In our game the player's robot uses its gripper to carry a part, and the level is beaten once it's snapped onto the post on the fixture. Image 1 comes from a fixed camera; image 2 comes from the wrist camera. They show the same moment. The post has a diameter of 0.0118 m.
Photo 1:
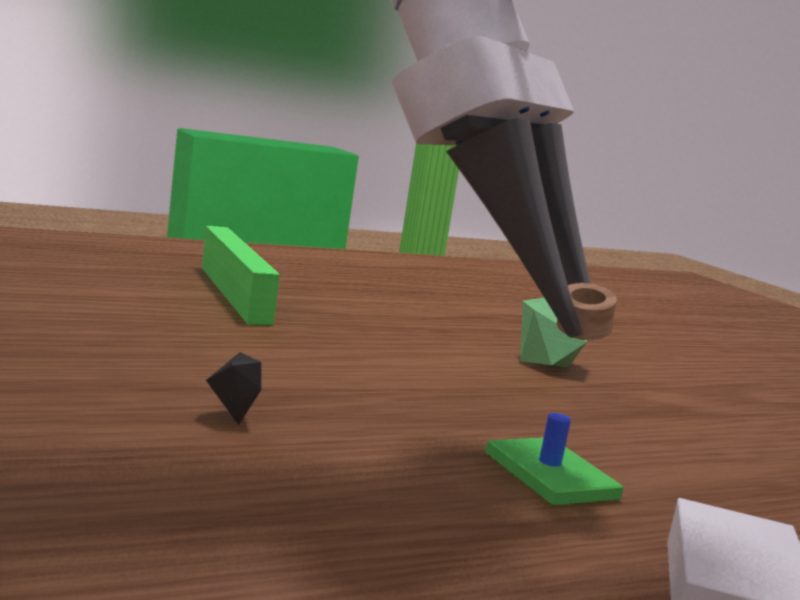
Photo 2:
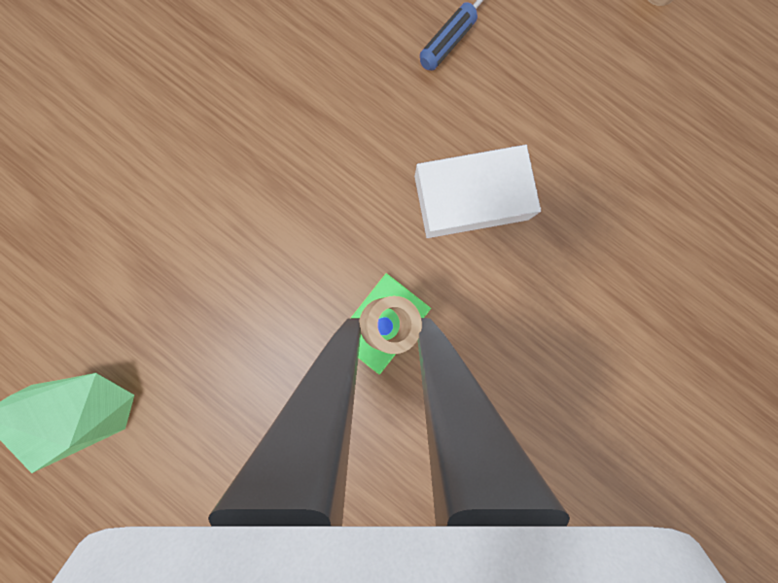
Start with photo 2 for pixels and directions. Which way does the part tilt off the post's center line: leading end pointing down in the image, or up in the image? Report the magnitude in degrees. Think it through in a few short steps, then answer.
Leading end at (384, 324)
10 mm back along its center line: (390, 324)
If it were straight, that would be at (384, 324)
The difference has a component of 0.1 px up in the image
At about 2.07 px/mm, that's 0.1 / 2.07 = 0.0 mm
Its back end leans asin(0.0 / 10) = 0° that way
=> 0°

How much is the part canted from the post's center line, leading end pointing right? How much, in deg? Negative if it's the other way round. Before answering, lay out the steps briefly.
Leading end at (384, 324)
10 mm back along its center line: (390, 324)
If it were straight, that would be at (384, 324)
The difference has a component of 6.2 px right
At about 2.06 px/mm, that's 6.2 / 2.06 = 3.0 mm
Its back end leans asin(3.0 / 10) = 17° that way, so its leading end points left
=> -17

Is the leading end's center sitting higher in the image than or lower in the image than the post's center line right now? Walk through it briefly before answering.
Leading end at (384, 324), post at (383, 326)
Gap along the axis ≈ 48.9 mm
Pushed straight on, it lands at (385, 321)
Its miss has a component of 4.5 px up in the image
Scale that way ≈ 1.53 px/mm
Offset = 4.5 / 1.53 = 2.9 mm
=> Higher

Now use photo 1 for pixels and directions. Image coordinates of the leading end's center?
(584, 326)

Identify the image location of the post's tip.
(559, 417)

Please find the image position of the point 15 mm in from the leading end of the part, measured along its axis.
(587, 299)

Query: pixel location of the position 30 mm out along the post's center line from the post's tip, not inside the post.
(571, 361)

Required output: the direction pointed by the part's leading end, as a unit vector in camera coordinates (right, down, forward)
[-0.02, 0.87, 0.48]

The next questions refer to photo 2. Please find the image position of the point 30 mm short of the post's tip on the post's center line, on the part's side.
(383, 328)

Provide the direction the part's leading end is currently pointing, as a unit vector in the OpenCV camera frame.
[-0.30, 0.07, 0.95]

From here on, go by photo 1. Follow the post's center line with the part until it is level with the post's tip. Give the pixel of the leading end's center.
(564, 419)
